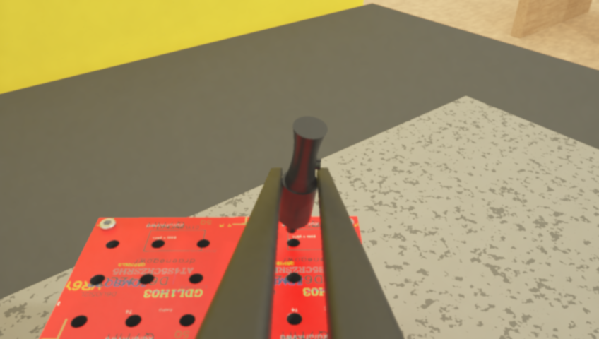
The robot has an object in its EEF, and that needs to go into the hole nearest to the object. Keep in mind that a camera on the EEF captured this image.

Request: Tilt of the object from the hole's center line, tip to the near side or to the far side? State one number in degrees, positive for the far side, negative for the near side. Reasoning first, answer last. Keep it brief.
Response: If it were straight, the object would be seen about 49° from end-on
It's seen about 39° from end-on
Its tail end leans 49 - 39 = 10° to the near side, so its tip points to the far side
Answer: +10
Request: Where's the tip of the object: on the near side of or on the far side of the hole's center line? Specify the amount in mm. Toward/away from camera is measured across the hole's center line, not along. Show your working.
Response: Tip at [291, 229], hole at [293, 242]
Gap along the axis ≈ 4.6 mm
Pushed straight in, it lands at [291, 238]
Its miss has a component of 4.7 px to the far side
Scale that way ≈ 1.67 px/mm
Offset = 4.7 / 1.67 = 2.8 mm
Answer: Far side, 2.8 mm
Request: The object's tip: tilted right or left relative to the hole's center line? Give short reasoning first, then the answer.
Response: Tip at [291, 229]
50 mm back along its center line: [308, 135]
If it were straight, that would be at [290, 118]
The difference has a component of 17.5 px right
At about 2.96 px/mm, that's 17.5 / 2.96 = 5.9 mm
Its tail end leans asin(5.9 / 50) = 7° that way, so its tip points left
Answer: Left
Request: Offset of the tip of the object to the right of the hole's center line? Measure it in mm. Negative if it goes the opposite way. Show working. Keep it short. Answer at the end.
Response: Tip at [291, 229], hole at [293, 242]
Gap along the axis ≈ 4.6 mm
Pushed straight in, it lands at [291, 238]
Its miss has a component of 2.1 px left
Scale that way ≈ 2.48 px/mm
Offset = 2.1 / 2.48 = 0.8 mm
Answer: -0.8
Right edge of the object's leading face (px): [297, 229]
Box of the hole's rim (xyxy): [286, 238, 299, 247]
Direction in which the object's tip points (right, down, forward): [-0.13, 0.71, 0.69]
